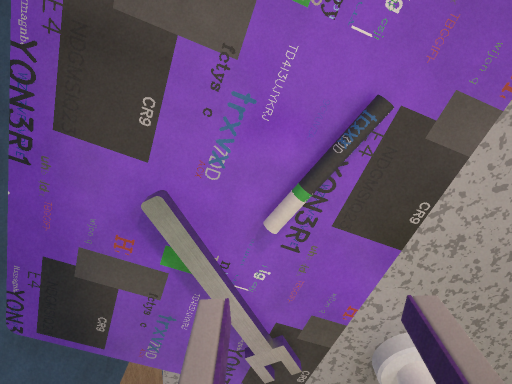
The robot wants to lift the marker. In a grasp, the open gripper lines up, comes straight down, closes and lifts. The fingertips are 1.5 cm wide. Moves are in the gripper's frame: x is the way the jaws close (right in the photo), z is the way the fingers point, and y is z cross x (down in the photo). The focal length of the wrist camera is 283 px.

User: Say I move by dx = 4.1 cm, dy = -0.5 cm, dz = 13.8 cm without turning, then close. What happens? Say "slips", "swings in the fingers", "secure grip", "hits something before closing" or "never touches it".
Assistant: secure grip

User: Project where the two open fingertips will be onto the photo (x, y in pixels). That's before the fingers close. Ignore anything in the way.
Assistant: (291, 179) and (377, 177)
